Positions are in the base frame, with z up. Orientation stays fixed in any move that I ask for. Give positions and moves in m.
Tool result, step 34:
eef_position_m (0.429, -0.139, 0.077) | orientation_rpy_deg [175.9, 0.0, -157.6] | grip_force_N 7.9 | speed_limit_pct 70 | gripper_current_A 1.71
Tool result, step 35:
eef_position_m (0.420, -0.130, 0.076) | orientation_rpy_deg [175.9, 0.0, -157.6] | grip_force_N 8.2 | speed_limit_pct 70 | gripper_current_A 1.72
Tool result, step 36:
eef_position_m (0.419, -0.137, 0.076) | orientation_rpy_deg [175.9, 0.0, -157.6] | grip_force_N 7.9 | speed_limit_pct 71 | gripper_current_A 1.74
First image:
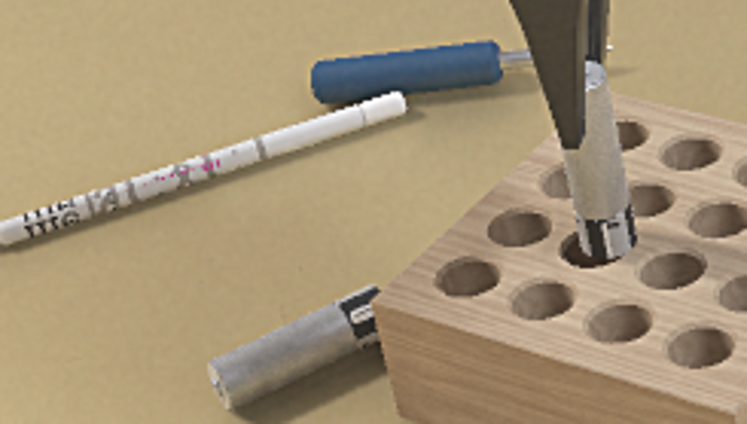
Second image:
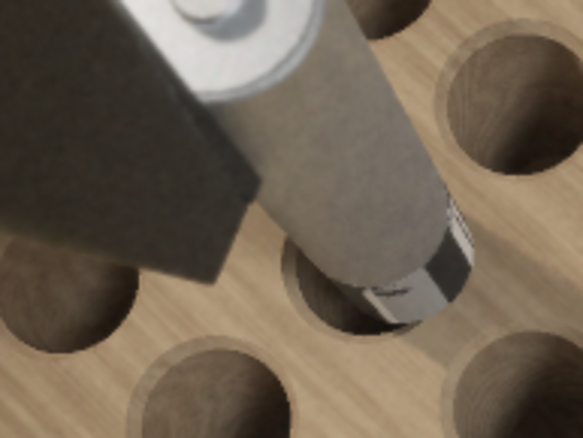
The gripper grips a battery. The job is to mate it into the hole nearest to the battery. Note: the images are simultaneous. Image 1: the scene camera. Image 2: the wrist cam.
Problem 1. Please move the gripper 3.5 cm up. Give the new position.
(0.419, -0.137, 0.111)

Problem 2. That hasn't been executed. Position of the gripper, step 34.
(0.429, -0.139, 0.077)

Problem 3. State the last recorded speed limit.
71%
